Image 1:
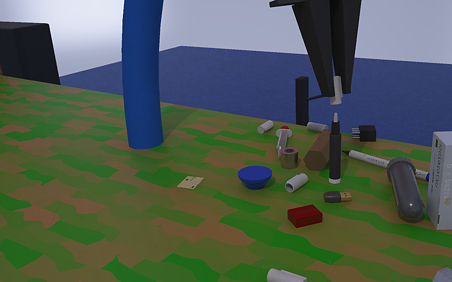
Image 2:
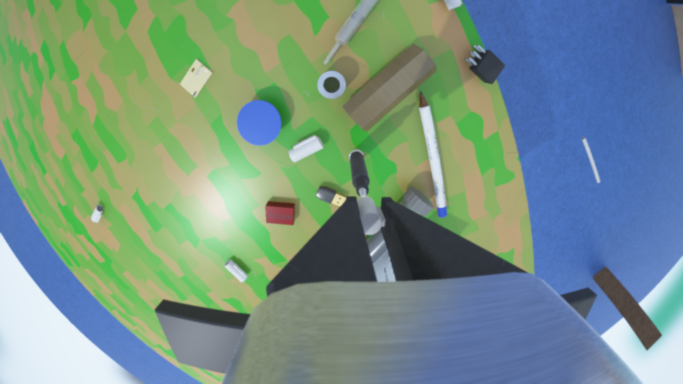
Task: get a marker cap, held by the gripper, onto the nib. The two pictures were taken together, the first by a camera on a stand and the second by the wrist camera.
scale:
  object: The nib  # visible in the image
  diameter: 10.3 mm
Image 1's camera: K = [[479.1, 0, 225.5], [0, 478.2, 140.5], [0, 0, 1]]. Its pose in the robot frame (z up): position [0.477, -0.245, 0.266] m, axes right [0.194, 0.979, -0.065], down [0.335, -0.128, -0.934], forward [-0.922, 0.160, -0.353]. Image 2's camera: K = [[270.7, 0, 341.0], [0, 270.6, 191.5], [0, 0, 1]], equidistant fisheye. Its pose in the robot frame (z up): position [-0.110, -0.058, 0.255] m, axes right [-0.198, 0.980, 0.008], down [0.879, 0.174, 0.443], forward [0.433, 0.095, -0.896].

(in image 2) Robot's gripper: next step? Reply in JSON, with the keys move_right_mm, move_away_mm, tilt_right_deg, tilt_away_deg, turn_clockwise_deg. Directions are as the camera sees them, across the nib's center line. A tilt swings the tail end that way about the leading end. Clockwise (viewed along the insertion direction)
{"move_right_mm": 0.1, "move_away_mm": -0.1, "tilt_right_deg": -2, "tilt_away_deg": 11, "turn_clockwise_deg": 0}
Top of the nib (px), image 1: (335, 113)
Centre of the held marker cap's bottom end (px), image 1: (335, 103)
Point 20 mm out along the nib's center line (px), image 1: (336, 96)
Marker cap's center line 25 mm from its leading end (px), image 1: (333, 82)
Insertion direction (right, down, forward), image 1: [0.06, 0.93, 0.35]
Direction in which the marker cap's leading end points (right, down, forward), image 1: [0.14, 0.97, 0.18]
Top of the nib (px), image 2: (363, 197)
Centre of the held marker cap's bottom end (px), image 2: (365, 205)
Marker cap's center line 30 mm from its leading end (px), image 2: (369, 222)
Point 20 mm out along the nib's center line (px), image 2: (366, 212)
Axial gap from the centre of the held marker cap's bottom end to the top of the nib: 11.5 mm
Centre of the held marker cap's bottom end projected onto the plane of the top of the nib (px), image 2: (363, 197)
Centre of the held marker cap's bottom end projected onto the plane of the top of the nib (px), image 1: (335, 113)
